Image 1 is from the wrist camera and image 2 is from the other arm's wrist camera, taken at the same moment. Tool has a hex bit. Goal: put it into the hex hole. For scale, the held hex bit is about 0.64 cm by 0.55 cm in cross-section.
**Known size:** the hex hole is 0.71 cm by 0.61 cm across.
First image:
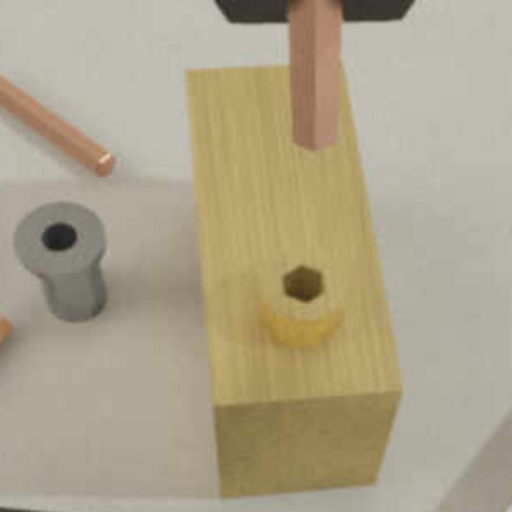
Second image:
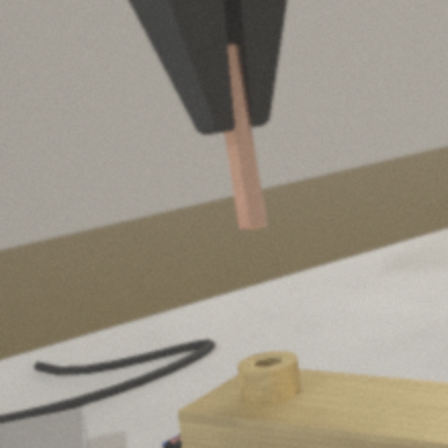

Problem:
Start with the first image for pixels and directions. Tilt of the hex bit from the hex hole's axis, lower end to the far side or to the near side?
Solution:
far side

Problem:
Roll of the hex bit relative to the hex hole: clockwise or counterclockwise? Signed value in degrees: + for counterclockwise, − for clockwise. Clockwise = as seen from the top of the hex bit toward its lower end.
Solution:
-5

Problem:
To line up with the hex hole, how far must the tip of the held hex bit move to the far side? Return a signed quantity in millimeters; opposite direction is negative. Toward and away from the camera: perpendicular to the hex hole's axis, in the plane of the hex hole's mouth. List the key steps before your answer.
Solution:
The first image: lower end at (314, 133), hex hole at (303, 282)
The second image: lower end at (253, 227), hex hole at (267, 361)
Let g be the gap along the axis, d the offset away from the first image's camera, and s the offset to the right in the first image
s ≈ -0.1 mm
In the first image it looks 18.3 mm out along the axis: 0.57 g + 0.82 d = 18.3
In the second image it looks 29.3 mm out along the axis: 0.95 g - 0.24 d - 0.21 s = 29.3
Solving: g = 31.0 mm, d = 0.8 mm
=> -0.8

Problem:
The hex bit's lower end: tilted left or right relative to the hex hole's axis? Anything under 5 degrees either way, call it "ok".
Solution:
ok
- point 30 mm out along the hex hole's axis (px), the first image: (314, 144)
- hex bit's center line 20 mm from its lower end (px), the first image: (314, 13)
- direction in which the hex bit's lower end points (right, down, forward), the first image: [0.00, 0.35, 0.93]
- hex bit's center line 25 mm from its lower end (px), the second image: (235, 116)
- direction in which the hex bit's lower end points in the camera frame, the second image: [0.16, 0.99, 0.03]
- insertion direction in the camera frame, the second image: [0.10, 0.99, 0.13]
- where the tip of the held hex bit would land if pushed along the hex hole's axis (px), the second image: (270, 361)
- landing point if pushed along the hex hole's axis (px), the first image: (303, 277)
